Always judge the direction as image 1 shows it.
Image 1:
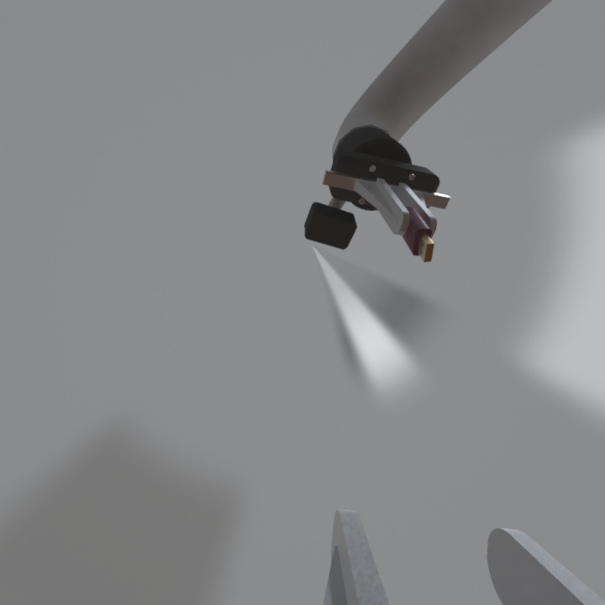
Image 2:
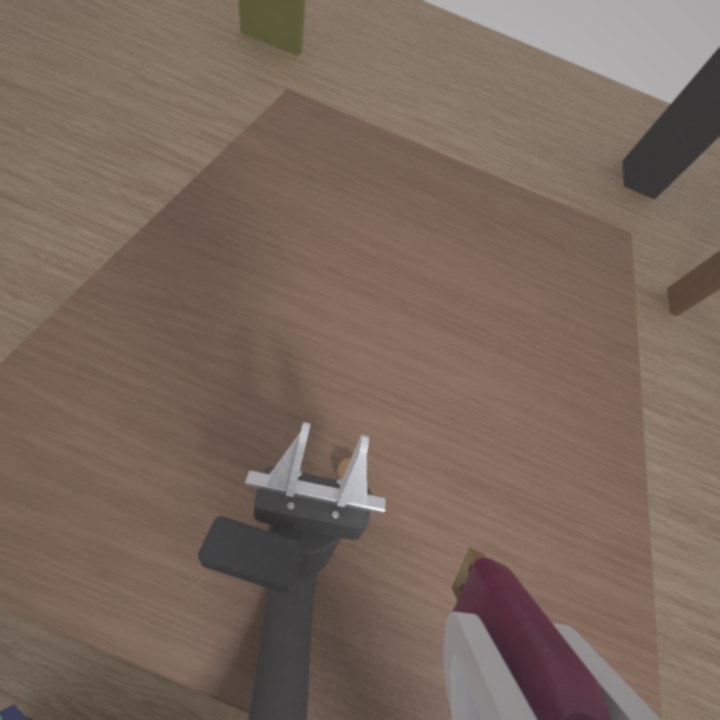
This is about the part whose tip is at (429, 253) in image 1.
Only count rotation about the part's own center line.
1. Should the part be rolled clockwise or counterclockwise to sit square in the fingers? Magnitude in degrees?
18 degrees clockwise
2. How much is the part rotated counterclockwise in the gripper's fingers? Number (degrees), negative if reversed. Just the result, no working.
18
